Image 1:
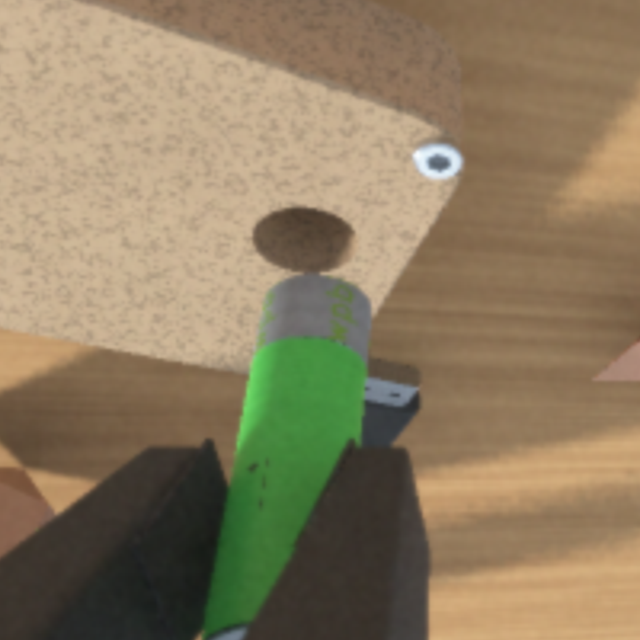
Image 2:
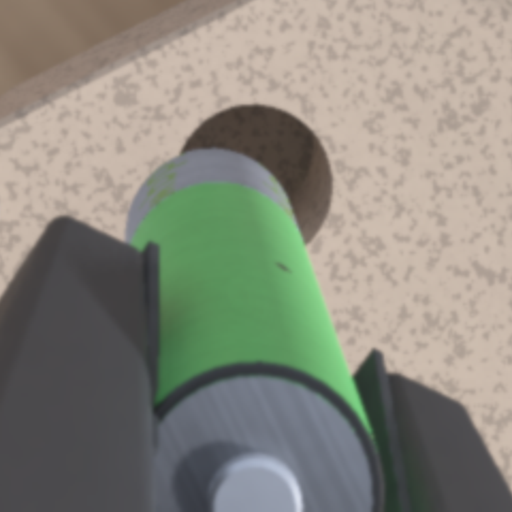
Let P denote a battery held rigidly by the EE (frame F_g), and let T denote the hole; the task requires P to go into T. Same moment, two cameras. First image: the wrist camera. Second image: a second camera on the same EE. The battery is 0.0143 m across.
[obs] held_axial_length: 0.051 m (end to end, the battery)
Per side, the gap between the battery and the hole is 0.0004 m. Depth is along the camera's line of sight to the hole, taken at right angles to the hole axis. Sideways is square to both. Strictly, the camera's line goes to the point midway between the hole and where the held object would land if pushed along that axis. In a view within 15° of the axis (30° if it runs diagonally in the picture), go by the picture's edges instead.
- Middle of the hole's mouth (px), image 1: (306, 241)
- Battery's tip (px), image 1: (318, 305)
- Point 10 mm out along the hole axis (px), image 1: (301, 291)
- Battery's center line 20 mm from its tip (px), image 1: (302, 423)
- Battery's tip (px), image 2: (209, 233)
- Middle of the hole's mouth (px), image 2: (253, 185)
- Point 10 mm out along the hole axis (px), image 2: (259, 210)
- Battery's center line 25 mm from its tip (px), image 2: (226, 336)
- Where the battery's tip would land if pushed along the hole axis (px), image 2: (204, 192)
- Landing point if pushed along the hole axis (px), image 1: (325, 226)
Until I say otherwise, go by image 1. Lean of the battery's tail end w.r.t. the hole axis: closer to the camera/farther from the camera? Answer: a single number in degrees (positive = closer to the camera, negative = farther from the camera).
1
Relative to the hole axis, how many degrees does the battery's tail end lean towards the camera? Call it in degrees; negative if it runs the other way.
1
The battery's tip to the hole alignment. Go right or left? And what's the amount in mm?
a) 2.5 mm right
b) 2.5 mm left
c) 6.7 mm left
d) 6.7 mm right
b
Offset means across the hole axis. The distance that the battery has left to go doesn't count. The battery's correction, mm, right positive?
-2.5 mm
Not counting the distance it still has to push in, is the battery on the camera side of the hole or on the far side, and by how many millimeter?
On the camera side, 3.8 mm.
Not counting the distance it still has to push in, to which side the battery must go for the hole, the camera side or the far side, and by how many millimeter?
To the far side, 3.8 mm.
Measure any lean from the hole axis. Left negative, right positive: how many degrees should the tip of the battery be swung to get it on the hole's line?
-2°
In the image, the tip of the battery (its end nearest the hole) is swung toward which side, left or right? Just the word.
right
